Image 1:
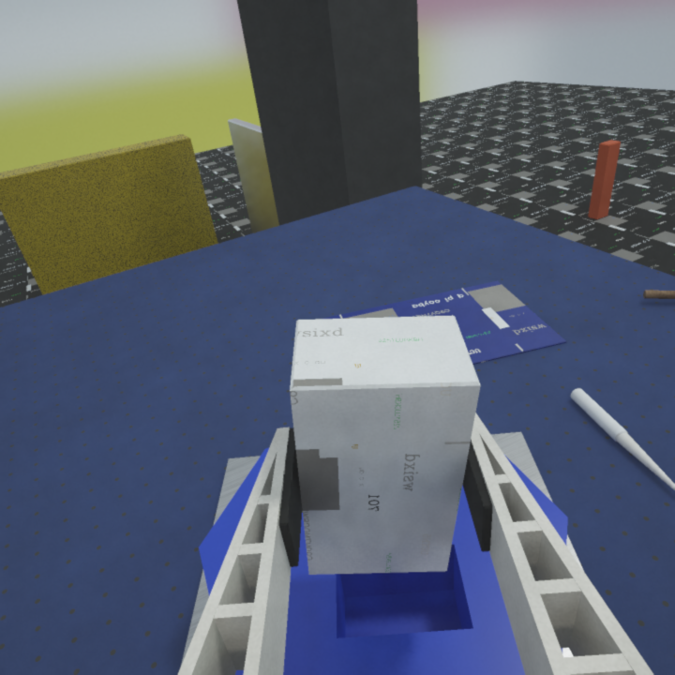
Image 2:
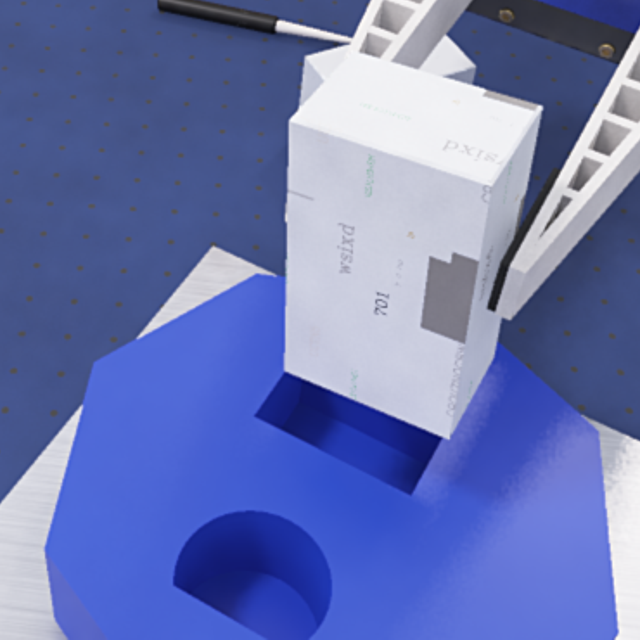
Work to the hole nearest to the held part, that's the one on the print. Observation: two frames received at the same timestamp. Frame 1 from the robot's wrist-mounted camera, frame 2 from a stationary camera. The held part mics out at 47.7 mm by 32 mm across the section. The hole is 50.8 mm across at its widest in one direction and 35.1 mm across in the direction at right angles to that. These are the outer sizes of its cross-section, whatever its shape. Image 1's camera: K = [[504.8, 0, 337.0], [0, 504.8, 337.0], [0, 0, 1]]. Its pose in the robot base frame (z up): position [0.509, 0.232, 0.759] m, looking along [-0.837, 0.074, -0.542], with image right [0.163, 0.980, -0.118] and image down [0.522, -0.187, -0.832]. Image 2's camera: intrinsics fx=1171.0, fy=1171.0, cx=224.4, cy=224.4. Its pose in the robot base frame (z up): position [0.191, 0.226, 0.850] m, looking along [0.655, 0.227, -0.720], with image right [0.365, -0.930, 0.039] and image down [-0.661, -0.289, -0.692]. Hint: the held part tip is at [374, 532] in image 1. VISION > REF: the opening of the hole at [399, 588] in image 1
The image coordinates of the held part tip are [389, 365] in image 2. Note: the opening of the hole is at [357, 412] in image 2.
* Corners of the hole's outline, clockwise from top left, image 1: [335, 553], [454, 544], [473, 628], [336, 638]
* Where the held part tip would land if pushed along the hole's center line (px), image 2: [374, 431]
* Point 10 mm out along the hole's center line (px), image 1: [397, 573]
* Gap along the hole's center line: 32 mm
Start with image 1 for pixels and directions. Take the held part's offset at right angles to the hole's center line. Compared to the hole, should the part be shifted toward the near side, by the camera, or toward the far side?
Toward the near side, 4 mm.
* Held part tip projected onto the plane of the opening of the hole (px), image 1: [380, 581]
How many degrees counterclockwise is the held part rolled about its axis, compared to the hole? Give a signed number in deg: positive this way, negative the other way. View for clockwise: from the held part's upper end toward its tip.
0.0
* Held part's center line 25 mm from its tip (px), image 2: [396, 301]
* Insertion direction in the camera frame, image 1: [0.12, 0.83, 0.54]
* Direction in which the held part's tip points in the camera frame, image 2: [0.02, 0.75, 0.66]
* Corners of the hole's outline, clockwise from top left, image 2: [308, 336], [459, 408], [411, 496], [253, 416]
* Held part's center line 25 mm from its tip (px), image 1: [375, 489]
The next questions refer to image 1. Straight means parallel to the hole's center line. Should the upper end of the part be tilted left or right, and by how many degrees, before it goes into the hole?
Left, 5.3 degrees
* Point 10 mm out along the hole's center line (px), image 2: [361, 392]
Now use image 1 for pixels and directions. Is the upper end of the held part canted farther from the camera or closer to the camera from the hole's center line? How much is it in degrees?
2.2° closer
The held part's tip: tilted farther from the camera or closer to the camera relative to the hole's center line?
Farther
